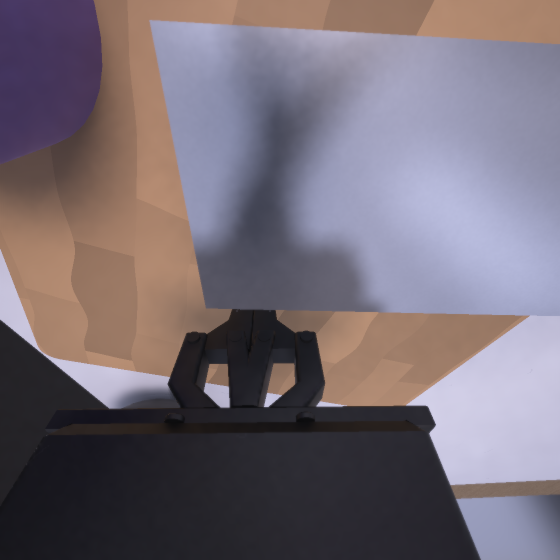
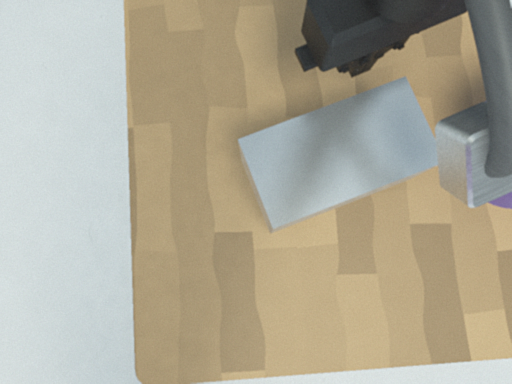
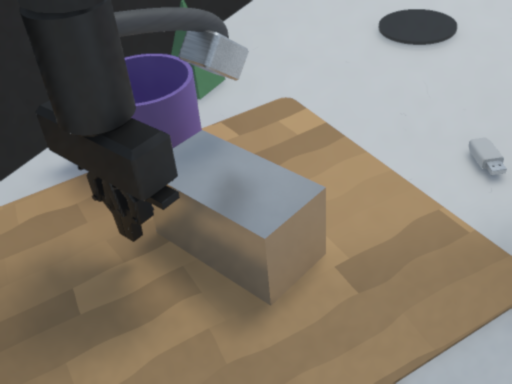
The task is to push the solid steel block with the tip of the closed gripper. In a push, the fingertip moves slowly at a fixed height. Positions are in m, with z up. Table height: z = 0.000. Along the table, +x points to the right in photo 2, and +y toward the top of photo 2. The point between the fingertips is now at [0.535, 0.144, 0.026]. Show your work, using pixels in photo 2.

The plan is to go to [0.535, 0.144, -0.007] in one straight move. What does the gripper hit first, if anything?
Path of the gripper's tip: [358, 68] to [348, 87]
Height above the table: 0.026 m to -0.007 m
After 0.028 m, a finger hits the table at [352, 88].
Answer: The table
